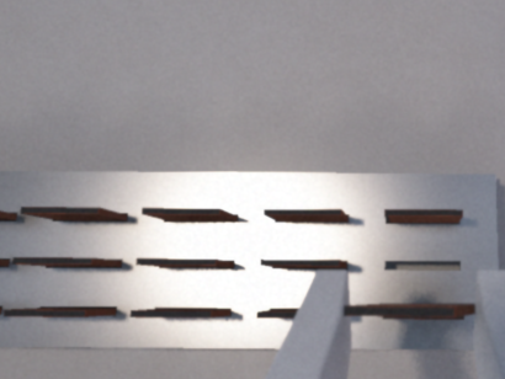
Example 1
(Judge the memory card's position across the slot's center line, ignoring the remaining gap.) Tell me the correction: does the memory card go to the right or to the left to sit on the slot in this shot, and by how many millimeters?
To the left, 3 millimeters

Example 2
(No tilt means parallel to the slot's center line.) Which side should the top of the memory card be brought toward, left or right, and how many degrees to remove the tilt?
Right, 16.5°

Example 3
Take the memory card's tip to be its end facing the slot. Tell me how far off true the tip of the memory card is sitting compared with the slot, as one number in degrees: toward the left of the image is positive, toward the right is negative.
-16.5°

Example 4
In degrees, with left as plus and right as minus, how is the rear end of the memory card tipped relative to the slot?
+16.5°

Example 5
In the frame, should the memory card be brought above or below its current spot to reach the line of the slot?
Above

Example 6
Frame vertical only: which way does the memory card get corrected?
Toward the top
